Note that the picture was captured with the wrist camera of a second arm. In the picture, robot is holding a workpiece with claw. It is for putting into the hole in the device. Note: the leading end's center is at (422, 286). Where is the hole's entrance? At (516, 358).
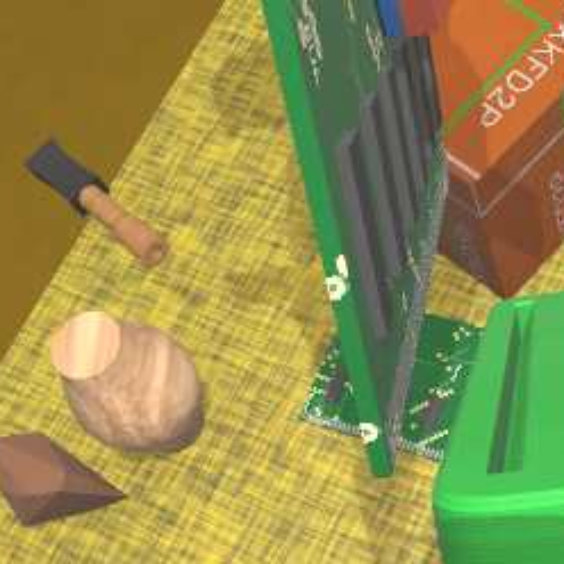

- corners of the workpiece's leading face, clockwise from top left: (438, 186), (448, 184), (395, 465), (376, 467)
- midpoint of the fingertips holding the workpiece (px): (368, 17)
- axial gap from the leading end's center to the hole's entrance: 9.8 mm
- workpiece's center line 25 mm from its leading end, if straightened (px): (386, 50)
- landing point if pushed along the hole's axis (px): (435, 368)

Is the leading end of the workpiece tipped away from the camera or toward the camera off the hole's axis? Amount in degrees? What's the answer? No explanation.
away, 13°

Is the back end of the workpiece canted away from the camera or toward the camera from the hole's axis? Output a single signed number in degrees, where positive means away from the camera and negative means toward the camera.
-13

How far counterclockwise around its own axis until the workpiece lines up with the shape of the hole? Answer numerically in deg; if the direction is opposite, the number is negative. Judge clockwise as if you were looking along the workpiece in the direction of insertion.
0

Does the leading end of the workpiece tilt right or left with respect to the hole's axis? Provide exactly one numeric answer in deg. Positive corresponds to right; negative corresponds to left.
1
